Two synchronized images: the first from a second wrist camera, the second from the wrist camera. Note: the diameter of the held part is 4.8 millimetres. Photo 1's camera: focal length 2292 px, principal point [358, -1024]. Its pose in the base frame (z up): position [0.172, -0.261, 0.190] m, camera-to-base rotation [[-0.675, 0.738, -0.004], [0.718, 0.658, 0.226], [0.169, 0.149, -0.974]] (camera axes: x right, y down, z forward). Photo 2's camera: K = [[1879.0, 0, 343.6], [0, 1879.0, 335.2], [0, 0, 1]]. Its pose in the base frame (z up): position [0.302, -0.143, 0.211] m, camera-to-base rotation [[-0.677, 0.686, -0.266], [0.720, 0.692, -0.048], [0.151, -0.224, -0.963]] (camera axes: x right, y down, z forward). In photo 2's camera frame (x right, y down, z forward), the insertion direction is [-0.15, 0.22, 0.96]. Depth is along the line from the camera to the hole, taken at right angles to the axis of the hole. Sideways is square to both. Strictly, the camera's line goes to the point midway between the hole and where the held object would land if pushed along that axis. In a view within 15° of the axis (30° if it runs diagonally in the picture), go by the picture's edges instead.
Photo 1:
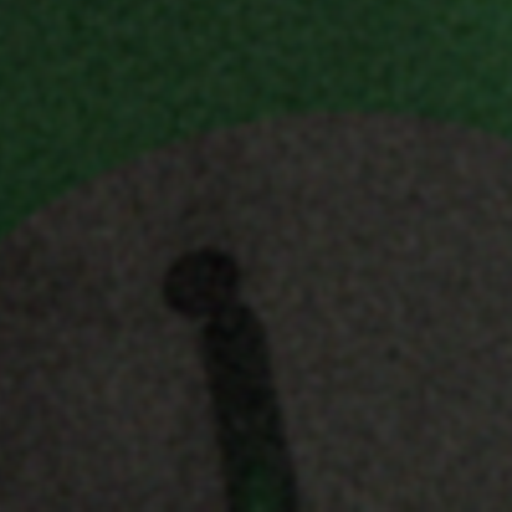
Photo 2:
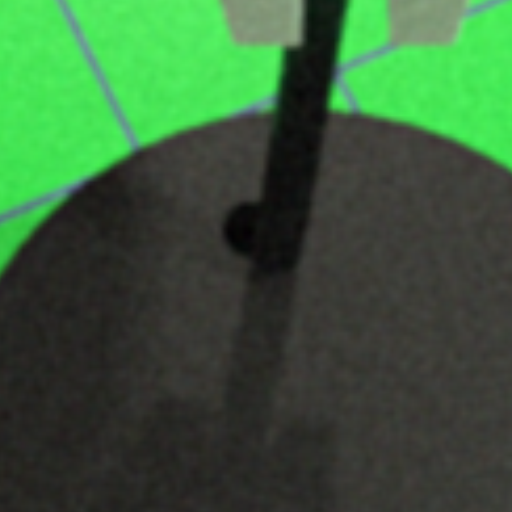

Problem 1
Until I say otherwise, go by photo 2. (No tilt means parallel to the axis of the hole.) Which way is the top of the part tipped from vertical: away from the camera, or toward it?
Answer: away

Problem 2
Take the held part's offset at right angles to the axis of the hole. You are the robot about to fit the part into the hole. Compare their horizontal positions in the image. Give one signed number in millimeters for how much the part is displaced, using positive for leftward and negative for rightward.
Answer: -3.2 mm

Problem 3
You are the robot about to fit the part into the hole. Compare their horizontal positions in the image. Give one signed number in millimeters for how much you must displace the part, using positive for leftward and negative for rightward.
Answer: +3.2 mm

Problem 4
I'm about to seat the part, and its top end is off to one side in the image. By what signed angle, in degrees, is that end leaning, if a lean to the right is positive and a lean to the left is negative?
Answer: -7.0°

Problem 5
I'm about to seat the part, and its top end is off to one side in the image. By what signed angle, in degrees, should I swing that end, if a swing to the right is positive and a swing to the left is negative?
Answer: 7.0°

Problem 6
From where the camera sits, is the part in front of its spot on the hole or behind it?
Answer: in front

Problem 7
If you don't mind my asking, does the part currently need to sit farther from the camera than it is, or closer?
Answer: farther

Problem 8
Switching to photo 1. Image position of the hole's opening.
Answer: [200, 283]

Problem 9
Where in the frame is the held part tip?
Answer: [233, 336]

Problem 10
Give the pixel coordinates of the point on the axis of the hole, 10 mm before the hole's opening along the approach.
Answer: [215, 382]

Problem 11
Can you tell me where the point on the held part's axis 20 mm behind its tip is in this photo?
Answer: [257, 474]

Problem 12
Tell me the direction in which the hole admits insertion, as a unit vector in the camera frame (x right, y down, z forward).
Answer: [-0.17, -0.15, 0.97]

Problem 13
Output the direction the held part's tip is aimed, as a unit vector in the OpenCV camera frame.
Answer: [-0.14, 0.13, 0.98]

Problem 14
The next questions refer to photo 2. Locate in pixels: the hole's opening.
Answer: [252, 230]

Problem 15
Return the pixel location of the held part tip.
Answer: [276, 256]

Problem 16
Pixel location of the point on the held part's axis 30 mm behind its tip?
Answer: [308, 68]

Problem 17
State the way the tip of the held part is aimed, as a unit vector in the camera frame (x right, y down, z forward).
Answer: [-0.12, 0.48, 0.87]

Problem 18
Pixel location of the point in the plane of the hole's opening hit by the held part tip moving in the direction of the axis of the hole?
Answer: [274, 261]

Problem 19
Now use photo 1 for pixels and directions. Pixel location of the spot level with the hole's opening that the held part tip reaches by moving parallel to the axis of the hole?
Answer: [230, 316]

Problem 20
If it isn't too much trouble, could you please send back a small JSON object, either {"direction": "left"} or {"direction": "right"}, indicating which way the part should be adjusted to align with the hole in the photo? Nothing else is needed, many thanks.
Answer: {"direction": "left"}

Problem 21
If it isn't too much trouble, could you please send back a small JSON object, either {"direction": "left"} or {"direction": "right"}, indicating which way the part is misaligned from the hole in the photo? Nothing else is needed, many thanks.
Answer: {"direction": "right"}
